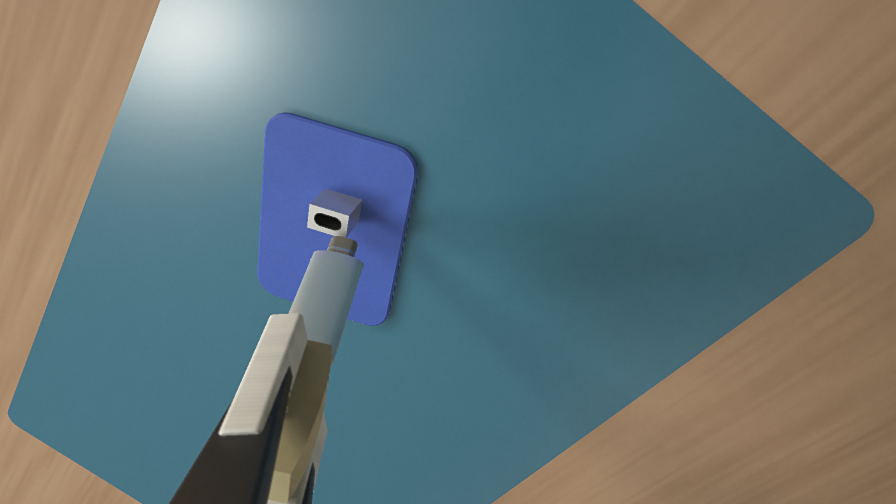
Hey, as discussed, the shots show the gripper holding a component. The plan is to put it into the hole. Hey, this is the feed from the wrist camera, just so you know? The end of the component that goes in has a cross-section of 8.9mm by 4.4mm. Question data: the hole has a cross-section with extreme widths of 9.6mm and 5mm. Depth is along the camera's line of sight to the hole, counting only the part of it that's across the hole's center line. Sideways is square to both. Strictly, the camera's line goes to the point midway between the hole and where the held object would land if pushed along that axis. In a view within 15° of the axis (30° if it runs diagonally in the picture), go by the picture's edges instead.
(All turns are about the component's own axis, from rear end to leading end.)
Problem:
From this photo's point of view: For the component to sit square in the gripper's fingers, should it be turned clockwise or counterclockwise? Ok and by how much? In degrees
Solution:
17° counterclockwise
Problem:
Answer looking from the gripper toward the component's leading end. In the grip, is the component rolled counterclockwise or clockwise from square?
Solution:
Clockwise
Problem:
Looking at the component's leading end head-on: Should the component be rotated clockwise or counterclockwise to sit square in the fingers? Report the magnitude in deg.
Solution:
17° clockwise
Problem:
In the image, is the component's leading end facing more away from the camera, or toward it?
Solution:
Away
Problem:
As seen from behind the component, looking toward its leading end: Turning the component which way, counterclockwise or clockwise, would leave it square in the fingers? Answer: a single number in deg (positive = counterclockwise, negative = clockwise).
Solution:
17
